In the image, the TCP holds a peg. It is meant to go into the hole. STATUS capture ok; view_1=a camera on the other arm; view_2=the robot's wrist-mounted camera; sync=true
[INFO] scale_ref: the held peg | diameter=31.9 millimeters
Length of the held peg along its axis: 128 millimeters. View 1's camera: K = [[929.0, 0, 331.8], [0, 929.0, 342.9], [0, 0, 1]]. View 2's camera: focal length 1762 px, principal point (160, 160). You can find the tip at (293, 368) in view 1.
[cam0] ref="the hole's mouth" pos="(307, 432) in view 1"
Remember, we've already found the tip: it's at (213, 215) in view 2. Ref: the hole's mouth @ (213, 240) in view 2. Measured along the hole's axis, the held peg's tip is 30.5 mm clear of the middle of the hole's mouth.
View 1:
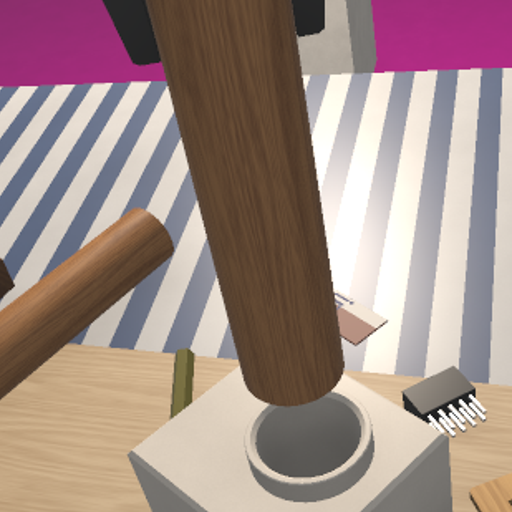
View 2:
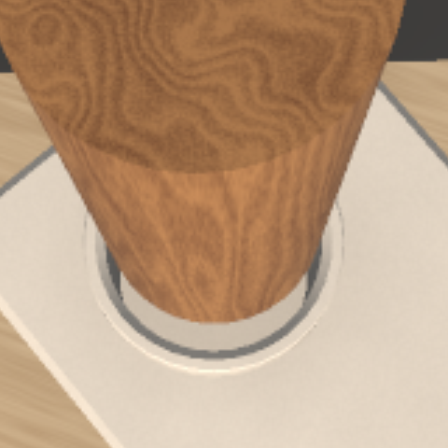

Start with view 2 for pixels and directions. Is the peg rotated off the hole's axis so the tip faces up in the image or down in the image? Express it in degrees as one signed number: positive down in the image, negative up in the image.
0

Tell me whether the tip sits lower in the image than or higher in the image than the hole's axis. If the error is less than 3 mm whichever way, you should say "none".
none
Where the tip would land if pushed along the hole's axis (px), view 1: (307, 431)

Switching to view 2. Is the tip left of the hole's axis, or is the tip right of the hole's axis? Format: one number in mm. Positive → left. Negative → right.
0.0
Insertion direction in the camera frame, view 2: [0.03, 0.18, 0.98]
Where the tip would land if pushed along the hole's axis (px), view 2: (213, 243)
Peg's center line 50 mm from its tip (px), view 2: (209, 154)
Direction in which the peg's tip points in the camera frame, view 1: [0.11, 0.71, 0.69]
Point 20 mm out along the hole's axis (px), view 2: (213, 223)

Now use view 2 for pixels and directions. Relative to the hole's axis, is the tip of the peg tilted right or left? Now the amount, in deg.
Right, 1°

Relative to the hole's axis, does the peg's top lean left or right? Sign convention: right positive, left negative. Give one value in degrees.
-1
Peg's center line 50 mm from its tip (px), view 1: (268, 241)
